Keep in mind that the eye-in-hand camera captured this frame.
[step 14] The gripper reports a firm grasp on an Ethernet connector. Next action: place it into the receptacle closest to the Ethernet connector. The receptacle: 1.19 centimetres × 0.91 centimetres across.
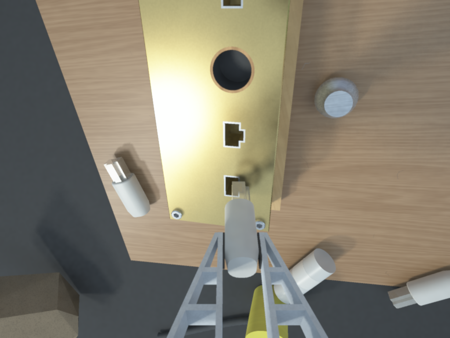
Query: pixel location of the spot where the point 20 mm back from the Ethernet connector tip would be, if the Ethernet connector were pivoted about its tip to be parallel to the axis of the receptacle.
(231, 214)

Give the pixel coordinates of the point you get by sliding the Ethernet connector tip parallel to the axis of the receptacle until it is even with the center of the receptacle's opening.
(238, 187)

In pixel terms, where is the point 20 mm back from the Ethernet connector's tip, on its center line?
(239, 218)

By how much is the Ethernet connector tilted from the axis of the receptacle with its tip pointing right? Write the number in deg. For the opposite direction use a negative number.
-12

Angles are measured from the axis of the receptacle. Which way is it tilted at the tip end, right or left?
left

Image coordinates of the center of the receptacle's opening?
(231, 186)

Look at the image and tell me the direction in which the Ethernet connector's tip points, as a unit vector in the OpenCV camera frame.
[0.00, -0.62, 0.79]

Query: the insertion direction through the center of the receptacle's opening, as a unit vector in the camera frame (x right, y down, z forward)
[0.20, -0.52, 0.83]

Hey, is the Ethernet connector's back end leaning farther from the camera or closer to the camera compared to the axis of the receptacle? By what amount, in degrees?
4° farther

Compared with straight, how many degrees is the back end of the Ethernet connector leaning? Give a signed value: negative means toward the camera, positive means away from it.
+4°

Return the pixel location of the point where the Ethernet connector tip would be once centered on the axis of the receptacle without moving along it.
(231, 189)
